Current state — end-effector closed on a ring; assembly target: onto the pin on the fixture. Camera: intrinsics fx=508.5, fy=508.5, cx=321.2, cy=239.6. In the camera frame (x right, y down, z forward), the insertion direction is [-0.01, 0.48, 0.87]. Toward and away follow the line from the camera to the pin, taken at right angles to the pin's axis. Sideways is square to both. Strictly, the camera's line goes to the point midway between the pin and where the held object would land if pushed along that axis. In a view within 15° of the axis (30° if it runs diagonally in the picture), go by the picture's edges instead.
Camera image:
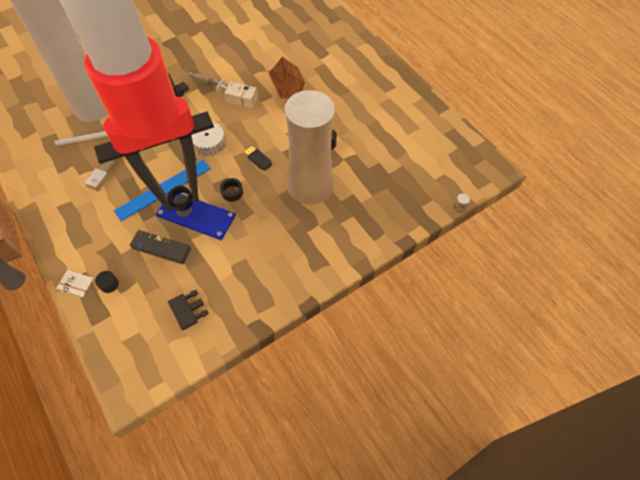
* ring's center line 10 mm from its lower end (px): (180, 197)
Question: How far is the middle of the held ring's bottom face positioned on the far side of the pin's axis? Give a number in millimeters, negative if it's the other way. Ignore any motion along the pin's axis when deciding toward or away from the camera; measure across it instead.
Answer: -2
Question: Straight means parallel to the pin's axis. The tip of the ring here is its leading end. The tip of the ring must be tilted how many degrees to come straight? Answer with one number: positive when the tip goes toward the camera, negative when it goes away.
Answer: +9°
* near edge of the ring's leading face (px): (186, 210)
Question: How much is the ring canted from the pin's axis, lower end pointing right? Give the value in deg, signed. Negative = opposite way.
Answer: 4
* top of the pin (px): (180, 202)
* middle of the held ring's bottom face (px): (182, 200)
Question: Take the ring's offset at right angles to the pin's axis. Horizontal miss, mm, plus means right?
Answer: 2 mm
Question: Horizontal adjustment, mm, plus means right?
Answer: -2 mm
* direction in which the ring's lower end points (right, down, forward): [-0.02, 0.33, 0.94]
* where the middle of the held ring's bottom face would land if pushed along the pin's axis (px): (182, 202)
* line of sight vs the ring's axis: 27°
